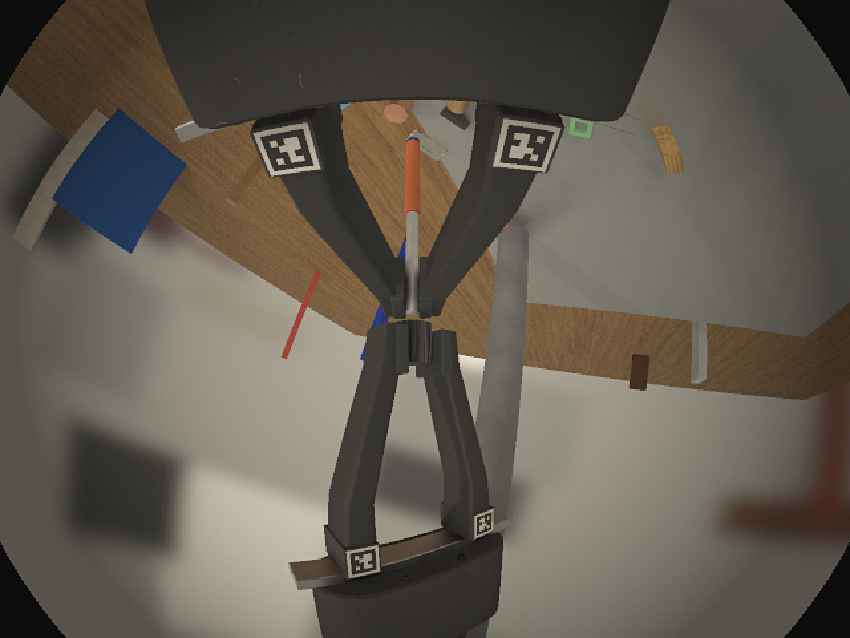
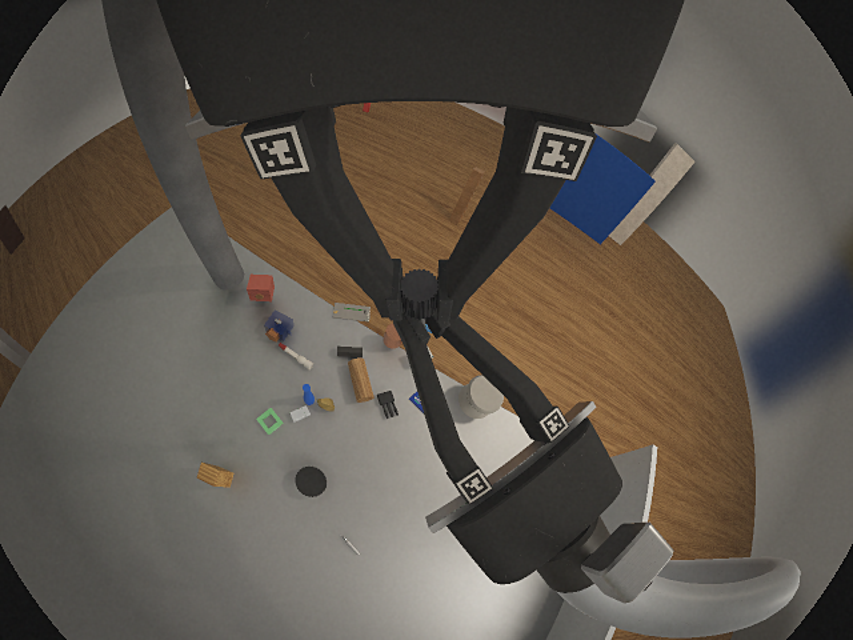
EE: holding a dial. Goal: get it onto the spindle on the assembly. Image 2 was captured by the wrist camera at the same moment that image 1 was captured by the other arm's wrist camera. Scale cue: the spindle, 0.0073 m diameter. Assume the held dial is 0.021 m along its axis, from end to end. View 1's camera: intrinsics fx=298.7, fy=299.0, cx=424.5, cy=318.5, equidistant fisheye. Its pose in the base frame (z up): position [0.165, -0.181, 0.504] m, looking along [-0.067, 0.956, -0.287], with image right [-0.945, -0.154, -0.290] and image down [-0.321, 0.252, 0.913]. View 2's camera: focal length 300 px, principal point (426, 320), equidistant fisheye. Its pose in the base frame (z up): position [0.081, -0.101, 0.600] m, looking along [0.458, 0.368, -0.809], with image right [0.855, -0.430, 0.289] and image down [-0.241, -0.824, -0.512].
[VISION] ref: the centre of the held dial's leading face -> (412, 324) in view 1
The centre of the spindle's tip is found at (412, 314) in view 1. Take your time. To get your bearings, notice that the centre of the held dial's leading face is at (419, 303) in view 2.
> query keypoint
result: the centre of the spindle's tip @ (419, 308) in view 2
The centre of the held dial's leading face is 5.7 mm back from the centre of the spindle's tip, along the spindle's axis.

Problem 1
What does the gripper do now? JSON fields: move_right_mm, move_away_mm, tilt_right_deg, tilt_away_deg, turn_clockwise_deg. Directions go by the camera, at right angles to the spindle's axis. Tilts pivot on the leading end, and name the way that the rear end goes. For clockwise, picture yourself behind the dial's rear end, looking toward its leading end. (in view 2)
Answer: {"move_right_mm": 0.0, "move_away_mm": 0.0, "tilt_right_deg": 0, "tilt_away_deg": 0, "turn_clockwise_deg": 0}
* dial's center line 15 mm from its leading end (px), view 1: (412, 352)
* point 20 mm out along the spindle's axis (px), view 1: (412, 351)
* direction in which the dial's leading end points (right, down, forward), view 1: [-0.01, -0.97, 0.25]
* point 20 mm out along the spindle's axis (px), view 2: (419, 291)
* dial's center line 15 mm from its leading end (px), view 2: (419, 290)
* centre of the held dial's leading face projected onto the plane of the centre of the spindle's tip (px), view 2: (419, 308)
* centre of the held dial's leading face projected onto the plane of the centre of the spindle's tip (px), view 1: (412, 314)
